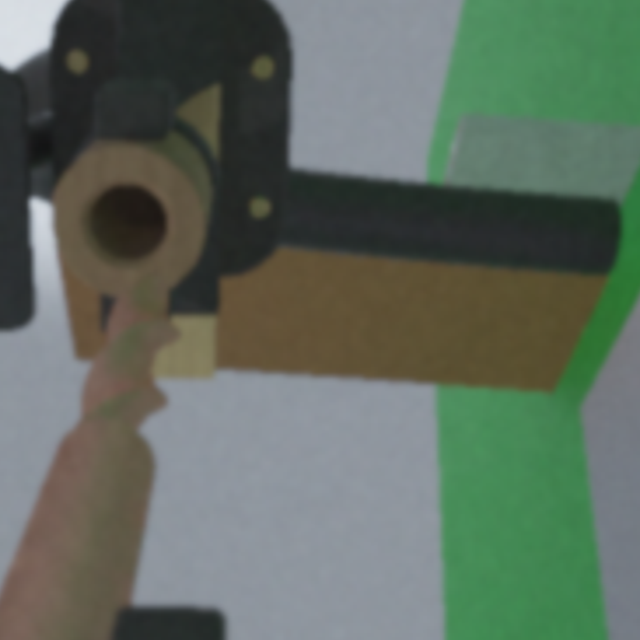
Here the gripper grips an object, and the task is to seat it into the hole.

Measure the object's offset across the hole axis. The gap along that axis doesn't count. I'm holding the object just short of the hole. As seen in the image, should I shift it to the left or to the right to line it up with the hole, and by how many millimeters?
To the left, 4.4 mm
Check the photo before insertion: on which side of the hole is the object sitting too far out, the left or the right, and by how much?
The right, 4.4 mm
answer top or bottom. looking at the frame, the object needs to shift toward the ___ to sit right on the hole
top
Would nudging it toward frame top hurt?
No
